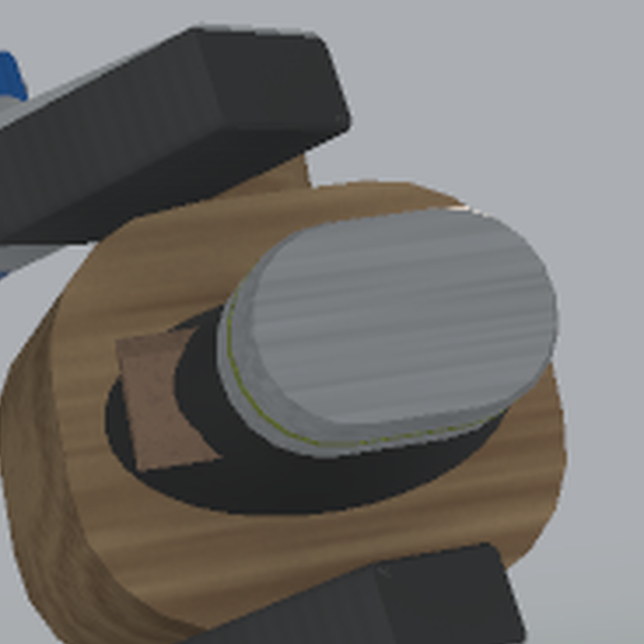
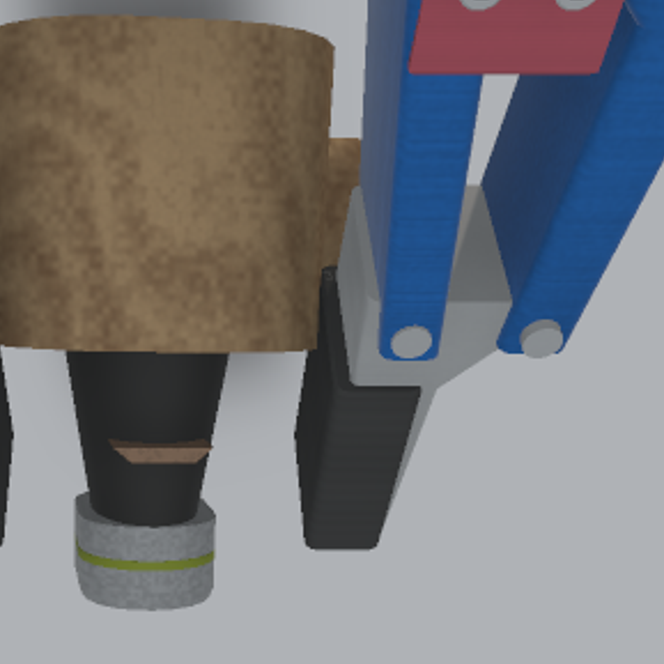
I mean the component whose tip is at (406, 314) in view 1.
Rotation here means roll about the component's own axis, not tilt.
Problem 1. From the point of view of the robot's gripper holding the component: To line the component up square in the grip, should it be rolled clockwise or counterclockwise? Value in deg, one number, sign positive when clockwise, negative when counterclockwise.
7

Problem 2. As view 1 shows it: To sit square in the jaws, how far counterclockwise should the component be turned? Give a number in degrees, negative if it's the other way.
7

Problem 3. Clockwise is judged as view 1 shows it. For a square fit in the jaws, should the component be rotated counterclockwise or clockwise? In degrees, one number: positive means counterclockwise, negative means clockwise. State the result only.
7
